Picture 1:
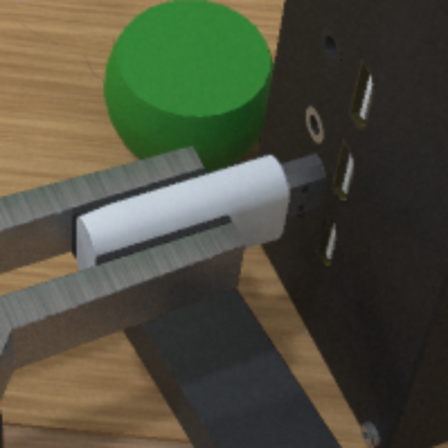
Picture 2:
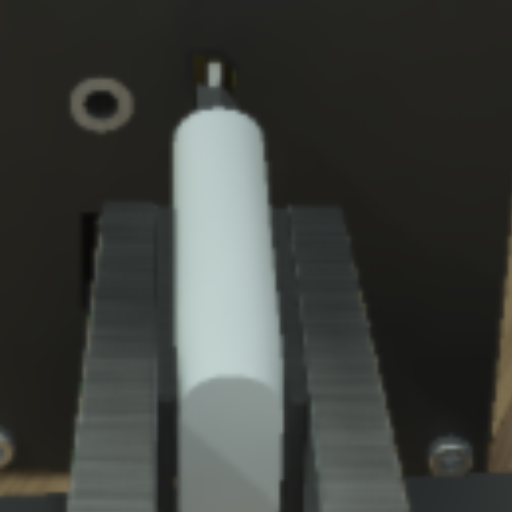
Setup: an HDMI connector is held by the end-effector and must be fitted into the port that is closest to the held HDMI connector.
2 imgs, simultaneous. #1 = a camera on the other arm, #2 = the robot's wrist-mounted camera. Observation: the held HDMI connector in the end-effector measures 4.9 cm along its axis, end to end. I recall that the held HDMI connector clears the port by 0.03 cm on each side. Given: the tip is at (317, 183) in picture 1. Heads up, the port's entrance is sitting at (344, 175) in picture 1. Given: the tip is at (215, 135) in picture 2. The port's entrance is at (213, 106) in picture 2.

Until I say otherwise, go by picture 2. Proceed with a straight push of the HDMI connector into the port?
Yes. It's lined up and straight, so push it straight in.
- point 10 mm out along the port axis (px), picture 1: (298, 189)
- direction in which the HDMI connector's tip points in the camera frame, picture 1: [0.92, -0.31, 0.25]
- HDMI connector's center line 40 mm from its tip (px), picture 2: (226, 387)
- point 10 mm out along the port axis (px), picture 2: (216, 157)
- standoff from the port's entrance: 5.9 mm
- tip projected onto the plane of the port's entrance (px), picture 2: (213, 106)
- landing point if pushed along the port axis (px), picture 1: (344, 175)
